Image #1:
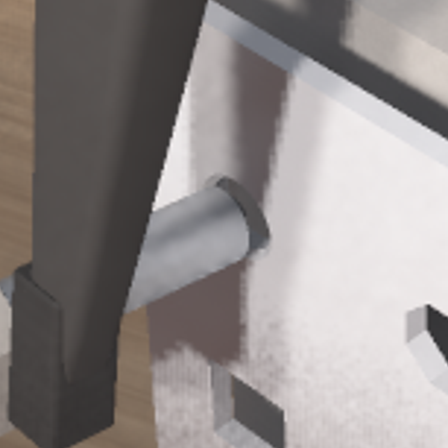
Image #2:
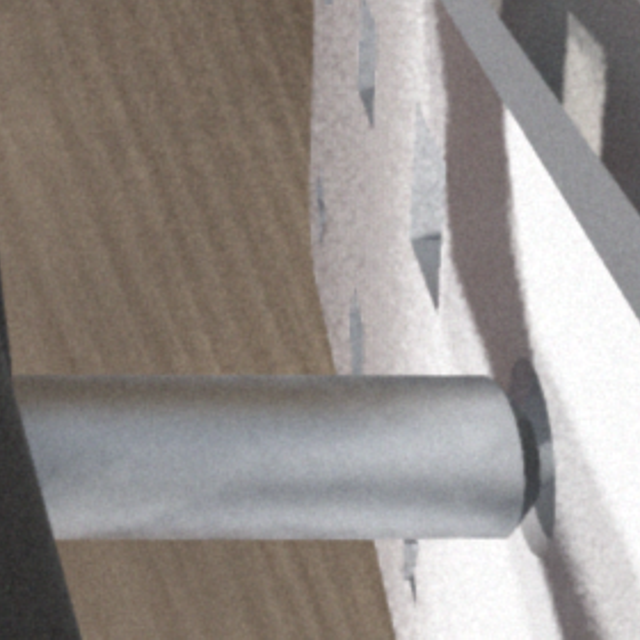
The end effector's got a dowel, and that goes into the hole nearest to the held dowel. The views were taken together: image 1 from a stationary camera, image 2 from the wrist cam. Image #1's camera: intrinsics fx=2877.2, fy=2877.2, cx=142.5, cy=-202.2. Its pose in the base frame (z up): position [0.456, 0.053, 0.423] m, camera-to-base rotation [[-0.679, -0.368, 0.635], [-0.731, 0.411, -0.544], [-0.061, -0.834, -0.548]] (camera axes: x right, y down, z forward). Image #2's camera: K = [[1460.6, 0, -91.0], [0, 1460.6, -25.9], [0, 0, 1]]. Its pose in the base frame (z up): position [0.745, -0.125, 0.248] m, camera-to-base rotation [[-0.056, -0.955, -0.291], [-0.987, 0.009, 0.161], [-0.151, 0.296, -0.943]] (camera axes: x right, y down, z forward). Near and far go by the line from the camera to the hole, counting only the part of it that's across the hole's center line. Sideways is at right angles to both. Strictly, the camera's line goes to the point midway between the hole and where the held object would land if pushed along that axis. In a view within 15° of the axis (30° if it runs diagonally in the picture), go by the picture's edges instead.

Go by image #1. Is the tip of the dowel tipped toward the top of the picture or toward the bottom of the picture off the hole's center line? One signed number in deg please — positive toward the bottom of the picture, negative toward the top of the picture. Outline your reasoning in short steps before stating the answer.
Tip at [233, 219]
10 mm back along its center line: [178, 244]
If it were straight, that would be at [181, 254]
The difference has a component of 10.3 px toward the top of the picture
At about 7.35 px/mm, that's 10.3 / 7.35 = 1.4 mm
Its tail end leans asin(1.4 / 10) = 8° that way, so its tip points toward the bottom of the picture
=> +8
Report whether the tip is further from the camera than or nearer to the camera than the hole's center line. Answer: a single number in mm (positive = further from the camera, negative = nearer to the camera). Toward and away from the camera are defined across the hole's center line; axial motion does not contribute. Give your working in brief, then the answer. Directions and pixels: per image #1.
Image #1: tip at [233, 219], hole at [236, 217]
Image #2: tip at [519, 456], hole at [529, 455]
Let g be the gap along the axis, d the offset away from image #1's camera, and s the offset downward in image #1
s ≈ -0.1 mm
In image #1 it looks 0.6 mm out along the axis: 0.86 g + 0.5 d = 0.6
In image #2 it looks 0.1 mm across the axis (down is positive): -0.96 d + 0.27 s = 0.1
Solving: g = 0.8 mm, d = -0.1 mm
=> -0.1
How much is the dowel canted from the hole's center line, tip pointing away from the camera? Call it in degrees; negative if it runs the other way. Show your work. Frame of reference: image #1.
If it were straight, the dowel would be seen about 60° from end-on
It's seen about 56° from end-on
Its tail end leans 60 - 56 = 4° nearer to the camera, so its tip points further from the camera
=> +4
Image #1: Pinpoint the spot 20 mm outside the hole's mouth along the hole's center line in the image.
[131, 289]
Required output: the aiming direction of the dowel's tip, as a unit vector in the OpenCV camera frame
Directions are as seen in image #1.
[0.77, -0.26, 0.58]
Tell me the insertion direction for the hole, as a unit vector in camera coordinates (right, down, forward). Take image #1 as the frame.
[0.73, -0.41, 0.54]
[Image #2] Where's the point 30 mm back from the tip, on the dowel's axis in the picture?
[95, 456]
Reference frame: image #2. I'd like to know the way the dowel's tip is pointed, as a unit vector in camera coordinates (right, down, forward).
[1.00, 0.00, 0.00]
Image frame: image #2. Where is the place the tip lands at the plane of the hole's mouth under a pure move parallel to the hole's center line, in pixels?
[530, 456]
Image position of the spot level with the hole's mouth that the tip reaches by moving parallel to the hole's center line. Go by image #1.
[236, 216]
